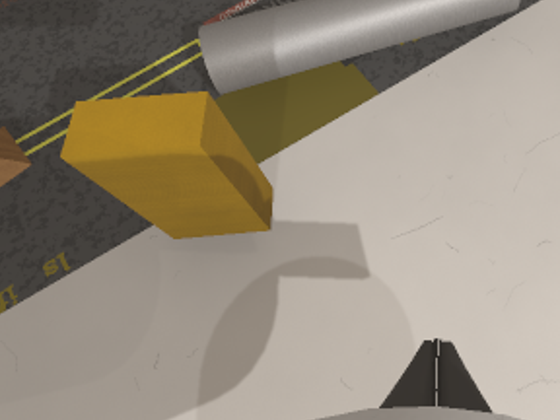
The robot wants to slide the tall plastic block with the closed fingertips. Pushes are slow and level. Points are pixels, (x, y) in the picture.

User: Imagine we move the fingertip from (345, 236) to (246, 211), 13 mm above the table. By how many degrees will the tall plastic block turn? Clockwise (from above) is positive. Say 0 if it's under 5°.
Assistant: 0
